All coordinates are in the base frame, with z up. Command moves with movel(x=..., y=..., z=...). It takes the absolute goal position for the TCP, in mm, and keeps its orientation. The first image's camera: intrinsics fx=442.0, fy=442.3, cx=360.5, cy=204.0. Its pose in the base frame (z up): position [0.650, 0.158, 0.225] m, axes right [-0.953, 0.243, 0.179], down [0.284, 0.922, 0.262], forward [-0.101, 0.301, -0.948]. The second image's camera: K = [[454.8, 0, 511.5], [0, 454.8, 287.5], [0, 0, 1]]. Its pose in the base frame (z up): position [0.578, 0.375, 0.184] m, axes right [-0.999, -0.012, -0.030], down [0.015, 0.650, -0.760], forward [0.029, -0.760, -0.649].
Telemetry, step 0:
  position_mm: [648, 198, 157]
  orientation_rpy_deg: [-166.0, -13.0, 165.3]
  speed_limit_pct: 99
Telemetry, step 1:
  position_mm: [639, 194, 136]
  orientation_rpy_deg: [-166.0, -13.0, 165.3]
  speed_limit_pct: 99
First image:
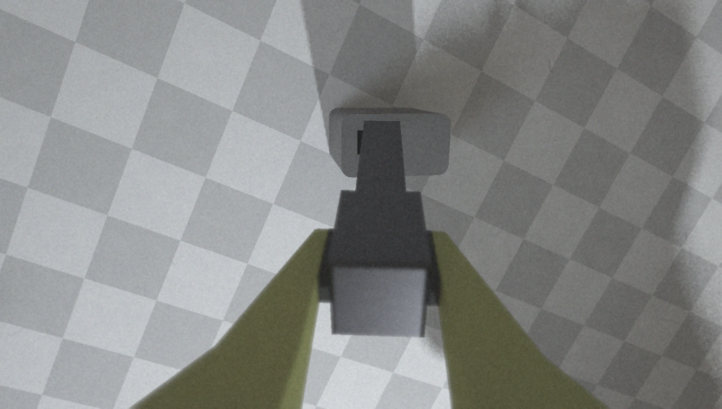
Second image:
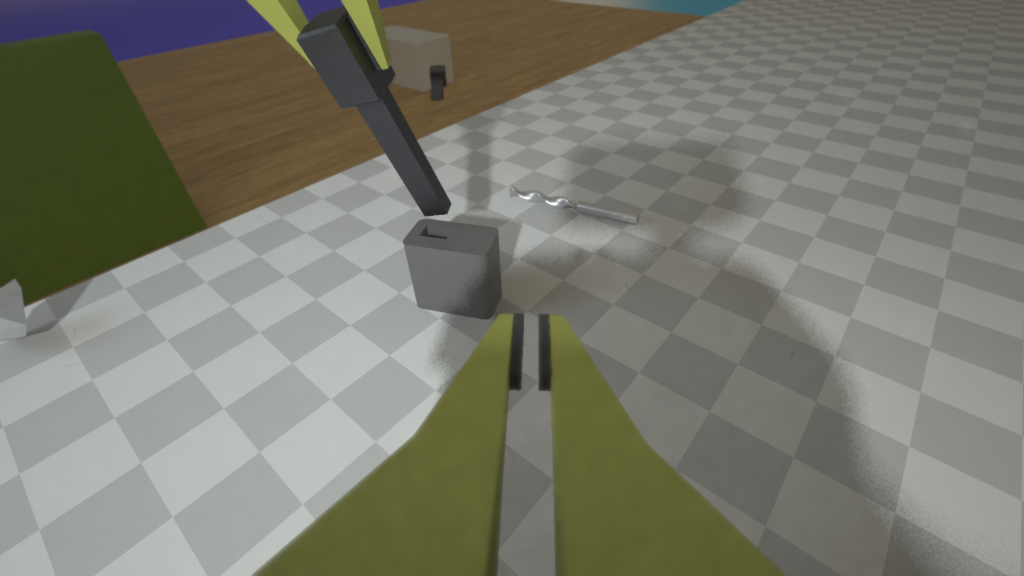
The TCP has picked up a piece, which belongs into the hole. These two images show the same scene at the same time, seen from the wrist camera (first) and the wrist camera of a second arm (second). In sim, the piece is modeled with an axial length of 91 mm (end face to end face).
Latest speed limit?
99%
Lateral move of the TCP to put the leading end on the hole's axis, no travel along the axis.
movel(x=641, y=199, z=136)
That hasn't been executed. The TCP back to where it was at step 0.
movel(x=648, y=198, z=157)
